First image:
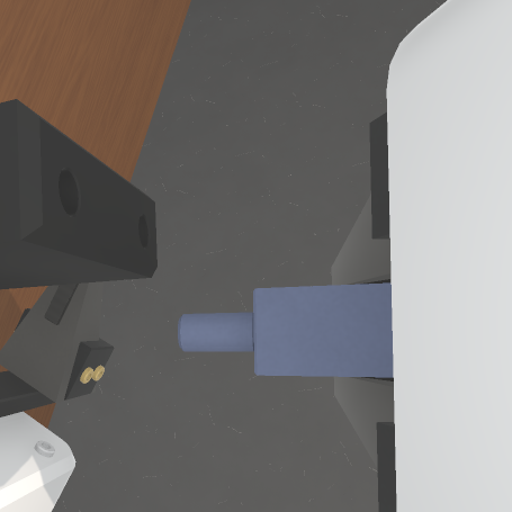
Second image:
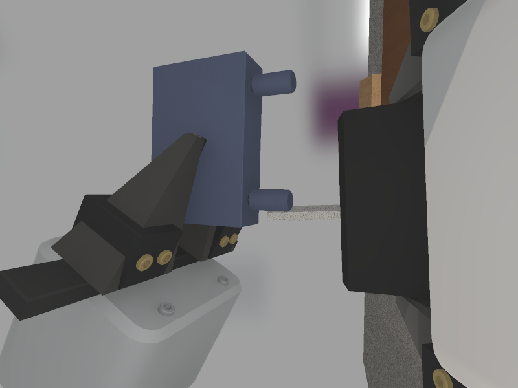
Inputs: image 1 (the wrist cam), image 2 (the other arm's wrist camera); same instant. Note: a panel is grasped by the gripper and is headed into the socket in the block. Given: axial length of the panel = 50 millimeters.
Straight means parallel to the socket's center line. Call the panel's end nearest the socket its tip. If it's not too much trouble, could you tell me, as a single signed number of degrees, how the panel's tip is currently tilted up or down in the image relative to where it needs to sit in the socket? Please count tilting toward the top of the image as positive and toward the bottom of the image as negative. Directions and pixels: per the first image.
+2°
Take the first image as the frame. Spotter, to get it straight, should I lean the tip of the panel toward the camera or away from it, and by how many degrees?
Away from the camera, 3°
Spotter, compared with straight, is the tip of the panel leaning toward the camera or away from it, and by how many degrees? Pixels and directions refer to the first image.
Toward the camera, 3°
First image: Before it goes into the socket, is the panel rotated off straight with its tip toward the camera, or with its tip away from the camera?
It's rotated with its tip toward the camera.
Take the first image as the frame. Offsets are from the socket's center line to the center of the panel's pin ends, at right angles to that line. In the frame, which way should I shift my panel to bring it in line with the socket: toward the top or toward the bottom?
top
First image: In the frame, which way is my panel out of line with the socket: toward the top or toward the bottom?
bottom
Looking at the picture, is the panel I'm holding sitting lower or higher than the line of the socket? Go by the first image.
lower
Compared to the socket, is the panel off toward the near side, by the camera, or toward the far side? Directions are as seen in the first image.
Toward the far side, 16.0 mm.
